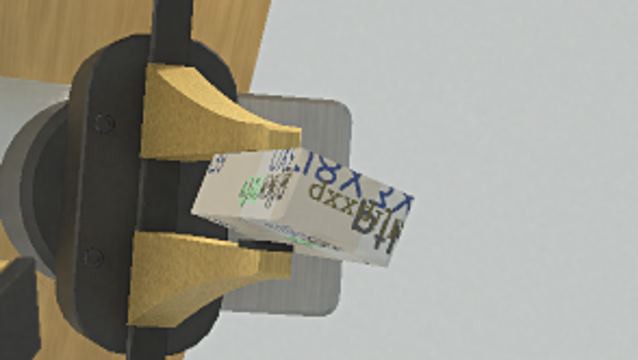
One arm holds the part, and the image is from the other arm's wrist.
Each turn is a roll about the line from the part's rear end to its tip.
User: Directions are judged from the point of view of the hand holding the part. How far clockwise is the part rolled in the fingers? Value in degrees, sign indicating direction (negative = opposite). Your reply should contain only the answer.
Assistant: -17.7
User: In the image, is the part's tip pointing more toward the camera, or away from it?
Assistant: toward
